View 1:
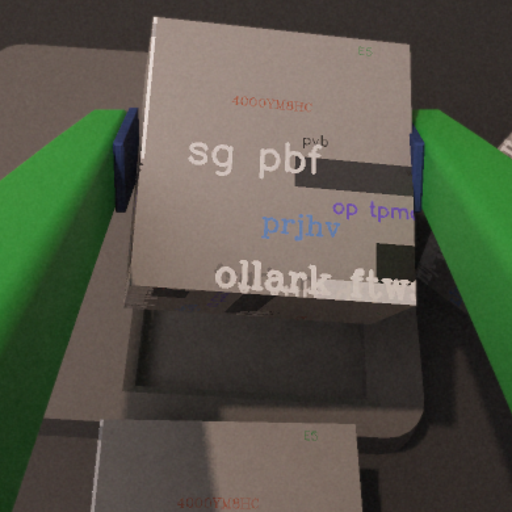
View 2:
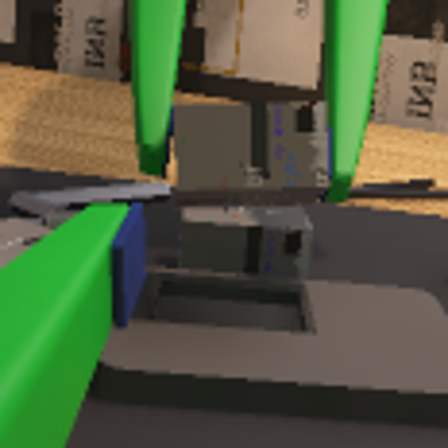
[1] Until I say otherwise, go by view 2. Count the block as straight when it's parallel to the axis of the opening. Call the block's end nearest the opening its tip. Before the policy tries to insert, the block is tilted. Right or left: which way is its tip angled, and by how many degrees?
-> Right, 7.1 degrees

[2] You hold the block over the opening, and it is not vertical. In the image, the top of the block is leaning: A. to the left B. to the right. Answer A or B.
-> A

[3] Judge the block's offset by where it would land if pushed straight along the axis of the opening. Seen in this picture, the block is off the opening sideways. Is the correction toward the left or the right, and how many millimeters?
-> Toward the left, 2 mm

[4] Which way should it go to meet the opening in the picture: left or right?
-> Left

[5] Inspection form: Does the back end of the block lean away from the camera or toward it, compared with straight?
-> The back end leans 19.1° away from the camera.
